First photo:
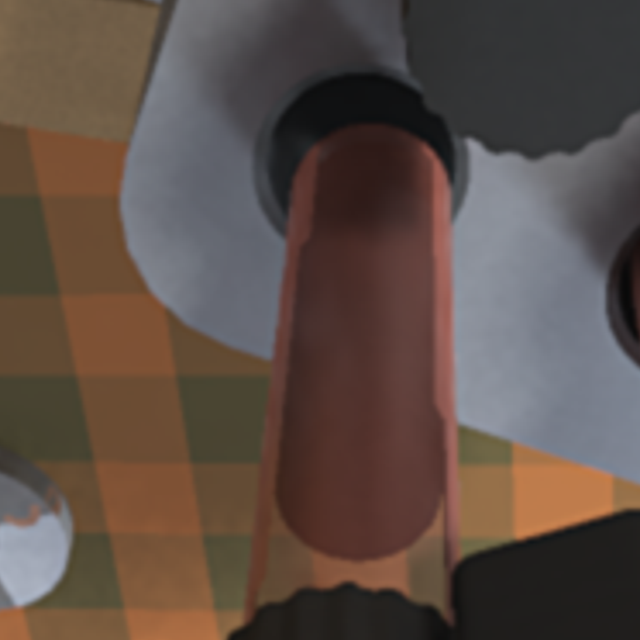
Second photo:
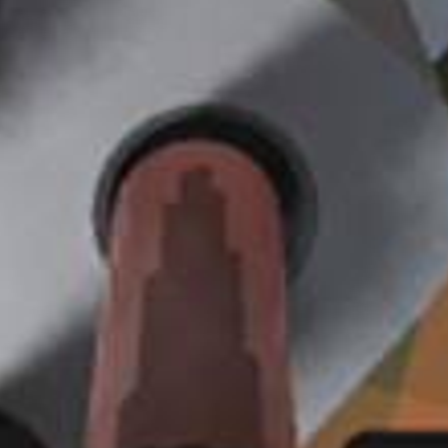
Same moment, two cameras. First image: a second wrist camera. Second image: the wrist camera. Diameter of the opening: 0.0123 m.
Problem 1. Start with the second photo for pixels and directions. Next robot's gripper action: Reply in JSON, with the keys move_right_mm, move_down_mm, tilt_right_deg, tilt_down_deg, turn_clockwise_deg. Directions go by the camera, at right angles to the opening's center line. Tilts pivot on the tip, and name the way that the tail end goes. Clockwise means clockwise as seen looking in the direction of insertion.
{"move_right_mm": 0.5, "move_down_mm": 0.6, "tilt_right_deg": 0, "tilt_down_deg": -2, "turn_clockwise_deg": 0}

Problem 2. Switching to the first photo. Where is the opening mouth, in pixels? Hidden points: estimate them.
(361, 169)

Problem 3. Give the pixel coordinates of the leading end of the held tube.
(371, 195)

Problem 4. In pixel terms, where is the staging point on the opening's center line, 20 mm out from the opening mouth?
(356, 311)

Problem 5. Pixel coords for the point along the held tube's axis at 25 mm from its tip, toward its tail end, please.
(363, 373)

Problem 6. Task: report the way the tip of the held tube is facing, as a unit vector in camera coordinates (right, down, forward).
[0.04, -0.57, 0.82]

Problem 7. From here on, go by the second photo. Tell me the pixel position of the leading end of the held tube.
(196, 218)

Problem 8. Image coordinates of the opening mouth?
(205, 215)

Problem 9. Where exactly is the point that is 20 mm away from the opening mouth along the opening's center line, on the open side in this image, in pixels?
(204, 301)

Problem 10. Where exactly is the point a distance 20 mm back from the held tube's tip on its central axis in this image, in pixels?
(194, 317)

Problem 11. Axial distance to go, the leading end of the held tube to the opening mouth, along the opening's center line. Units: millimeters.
3.1 mm

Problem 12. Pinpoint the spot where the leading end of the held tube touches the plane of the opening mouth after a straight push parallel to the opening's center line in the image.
(196, 205)

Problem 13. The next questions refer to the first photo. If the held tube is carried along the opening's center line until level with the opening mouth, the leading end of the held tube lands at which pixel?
(371, 175)
